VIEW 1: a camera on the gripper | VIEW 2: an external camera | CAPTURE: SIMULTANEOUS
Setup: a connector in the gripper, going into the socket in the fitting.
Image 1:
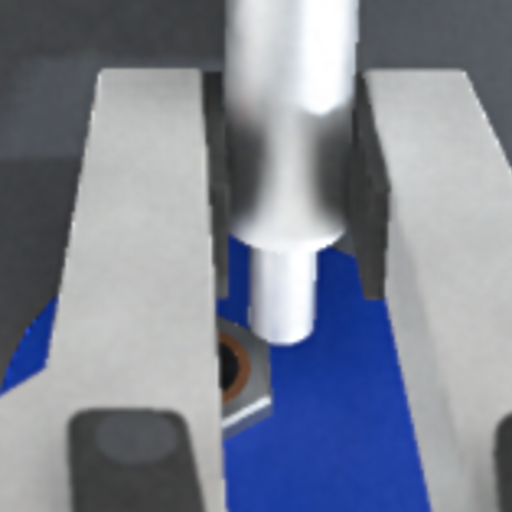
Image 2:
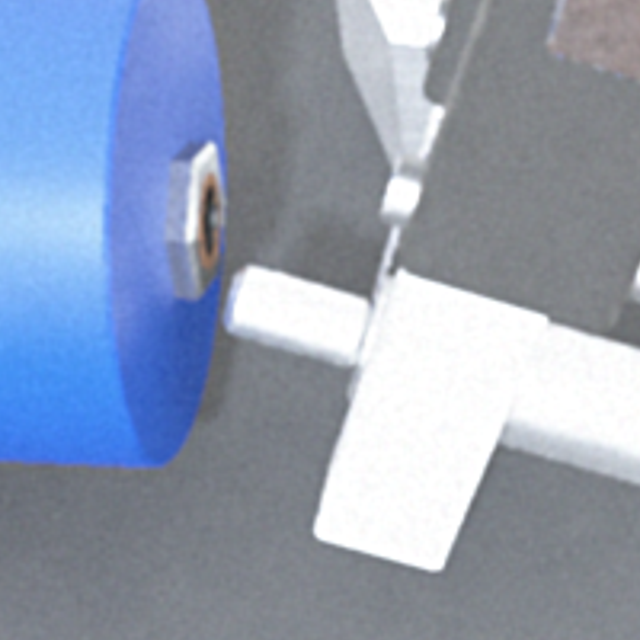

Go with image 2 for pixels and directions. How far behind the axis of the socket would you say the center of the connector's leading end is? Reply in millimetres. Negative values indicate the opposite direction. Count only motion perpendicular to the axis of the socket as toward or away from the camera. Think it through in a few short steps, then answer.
Image 2: leading end at (229, 296), socket at (209, 220)
Image 1: leading end at (280, 330), socket at (204, 367)
Let g be the gap along the axis, d the offset away from image 2's camera, and s the offset downward in image 2
s ≈ 5.8 mm
In image 2 it looks 1.7 mm out along the axis: 0.98 g + 0.21 d = 1.7
In image 1 it looks 6.5 mm across the axis (right is positive): -0.68 d + 0.73 s = 6.5
Solving: g = 2.4 mm, d = -3.3 mm
Answer: -3.3
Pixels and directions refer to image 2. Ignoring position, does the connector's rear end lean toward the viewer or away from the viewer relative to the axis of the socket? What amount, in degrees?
away, 11°
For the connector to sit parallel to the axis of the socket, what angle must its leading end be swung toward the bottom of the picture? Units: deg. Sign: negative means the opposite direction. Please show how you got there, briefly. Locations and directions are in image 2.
Leading end at (229, 296)
30 mm back along its center line: (597, 404)
If it were straight, that would be at (614, 314)
The difference has a component of 92.4 px toward the bottom of the picture
At about 12.62 px/mm, that's 92.4 / 12.62 = 7.3 mm
Its rear end leans asin(7.3 / 30) = 14° that way, so its leading end points toward the top of the picture
Answer: 14
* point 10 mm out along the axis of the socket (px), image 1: (201, 292)
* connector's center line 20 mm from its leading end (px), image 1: (287, 119)
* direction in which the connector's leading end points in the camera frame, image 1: [-0.01, 0.95, 0.32]
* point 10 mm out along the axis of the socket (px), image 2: (336, 226)
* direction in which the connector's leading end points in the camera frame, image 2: [-0.94, -0.27, -0.22]
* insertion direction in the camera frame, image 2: [-1.00, -0.05, -0.01]
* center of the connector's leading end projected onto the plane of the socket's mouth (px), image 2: (198, 294)
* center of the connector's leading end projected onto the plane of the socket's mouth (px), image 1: (280, 348)
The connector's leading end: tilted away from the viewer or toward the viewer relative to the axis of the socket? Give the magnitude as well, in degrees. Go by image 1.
toward, 18°
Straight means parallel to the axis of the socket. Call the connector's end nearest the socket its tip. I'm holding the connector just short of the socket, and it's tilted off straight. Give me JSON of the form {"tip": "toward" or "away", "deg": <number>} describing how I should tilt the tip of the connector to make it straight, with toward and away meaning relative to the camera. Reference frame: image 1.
{"tip": "away", "deg": 18}
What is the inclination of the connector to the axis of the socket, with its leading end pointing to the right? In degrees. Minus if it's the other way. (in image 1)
-2
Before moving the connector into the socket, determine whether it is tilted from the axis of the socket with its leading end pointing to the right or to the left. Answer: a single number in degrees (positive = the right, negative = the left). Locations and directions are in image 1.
-2
